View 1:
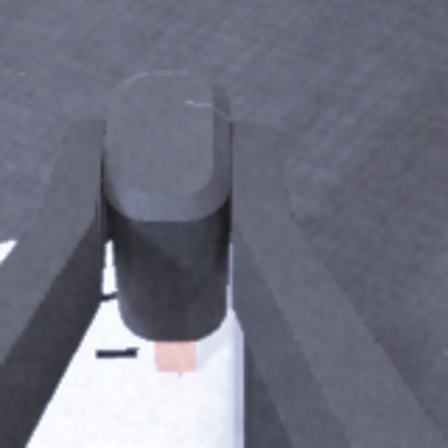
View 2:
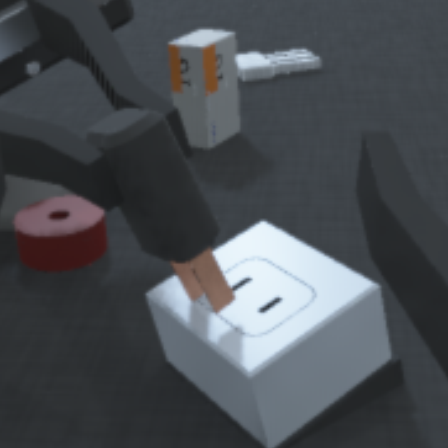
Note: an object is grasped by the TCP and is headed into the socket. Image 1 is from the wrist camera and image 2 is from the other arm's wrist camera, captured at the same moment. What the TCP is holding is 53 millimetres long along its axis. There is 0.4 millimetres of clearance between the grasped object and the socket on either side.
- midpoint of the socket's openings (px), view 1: (119, 324)
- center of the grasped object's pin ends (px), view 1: (176, 333)
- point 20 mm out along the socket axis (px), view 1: (103, 235)
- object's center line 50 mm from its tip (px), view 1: (168, 147)
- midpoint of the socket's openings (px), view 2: (254, 294)
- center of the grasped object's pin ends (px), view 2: (213, 300)
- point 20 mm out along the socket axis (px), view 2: (238, 232)
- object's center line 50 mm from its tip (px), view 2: (124, 132)
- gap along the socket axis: 2.0 mm
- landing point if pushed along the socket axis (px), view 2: (215, 306)
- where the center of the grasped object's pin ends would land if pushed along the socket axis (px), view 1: (177, 341)
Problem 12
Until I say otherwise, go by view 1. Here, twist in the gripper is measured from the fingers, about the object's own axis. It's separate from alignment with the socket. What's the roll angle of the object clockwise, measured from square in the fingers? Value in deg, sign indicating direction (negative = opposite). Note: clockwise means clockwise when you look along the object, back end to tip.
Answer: 0
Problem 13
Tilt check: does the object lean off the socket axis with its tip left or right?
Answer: left
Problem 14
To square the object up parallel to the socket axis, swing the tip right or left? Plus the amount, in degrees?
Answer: right, 2°
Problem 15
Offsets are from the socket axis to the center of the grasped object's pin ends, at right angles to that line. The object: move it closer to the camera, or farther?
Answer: Farther
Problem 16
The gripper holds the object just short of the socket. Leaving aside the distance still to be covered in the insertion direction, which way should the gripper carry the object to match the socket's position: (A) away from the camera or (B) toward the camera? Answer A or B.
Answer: A
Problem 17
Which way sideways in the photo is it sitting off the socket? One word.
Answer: right
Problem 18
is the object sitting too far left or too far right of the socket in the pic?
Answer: too far right
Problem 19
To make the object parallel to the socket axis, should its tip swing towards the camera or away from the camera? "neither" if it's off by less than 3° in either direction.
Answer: towards
